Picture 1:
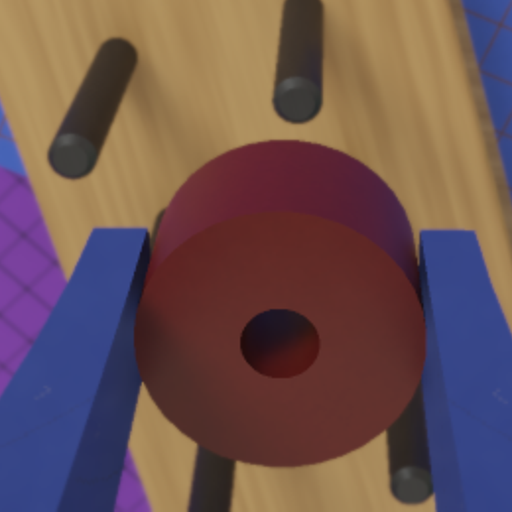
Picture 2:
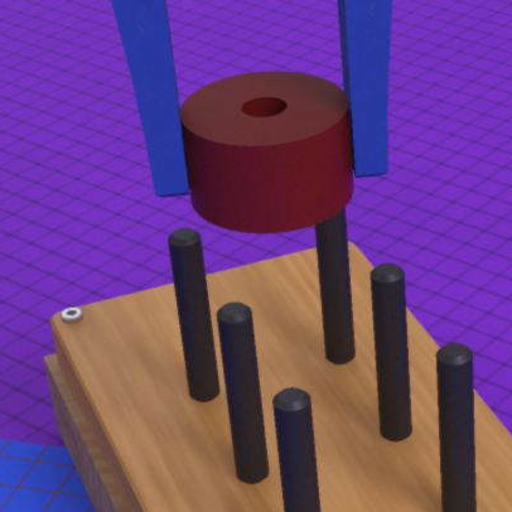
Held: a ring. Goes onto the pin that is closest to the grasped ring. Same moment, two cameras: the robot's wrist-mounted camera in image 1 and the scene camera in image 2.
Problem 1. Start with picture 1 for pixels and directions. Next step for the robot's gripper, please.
It's lined up and straight, so guide it straight on.
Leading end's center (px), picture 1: (285, 257)
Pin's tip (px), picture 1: (297, 103)
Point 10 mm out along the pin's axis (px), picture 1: (295, 131)
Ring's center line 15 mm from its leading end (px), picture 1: (280, 331)
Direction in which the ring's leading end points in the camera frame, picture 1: [0.01, -0.29, 0.96]
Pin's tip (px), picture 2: (291, 395)
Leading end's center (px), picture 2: (272, 193)
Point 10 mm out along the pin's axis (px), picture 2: (287, 352)
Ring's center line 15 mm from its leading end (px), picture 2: (265, 118)
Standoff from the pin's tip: 45 mm
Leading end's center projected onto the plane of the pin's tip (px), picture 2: (292, 394)
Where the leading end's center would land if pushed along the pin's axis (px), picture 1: (295, 104)
